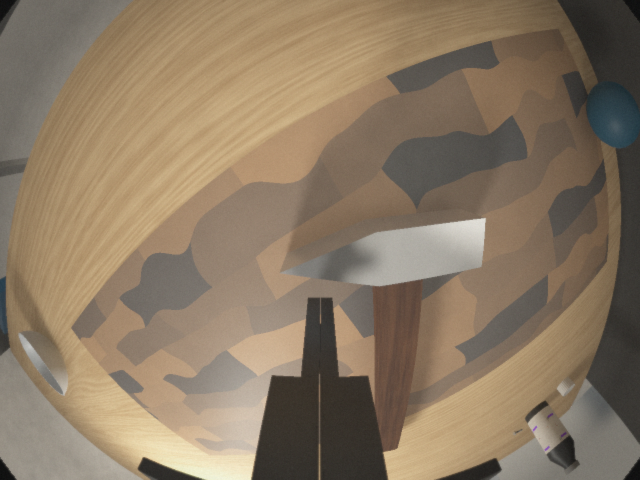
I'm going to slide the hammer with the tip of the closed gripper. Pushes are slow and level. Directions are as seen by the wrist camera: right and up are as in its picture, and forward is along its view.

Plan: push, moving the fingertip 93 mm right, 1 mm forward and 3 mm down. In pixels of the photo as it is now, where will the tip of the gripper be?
(454, 307)

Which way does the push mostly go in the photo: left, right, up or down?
right

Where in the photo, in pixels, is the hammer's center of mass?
(403, 272)

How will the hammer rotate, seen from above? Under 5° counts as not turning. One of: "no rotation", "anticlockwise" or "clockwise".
anticlockwise
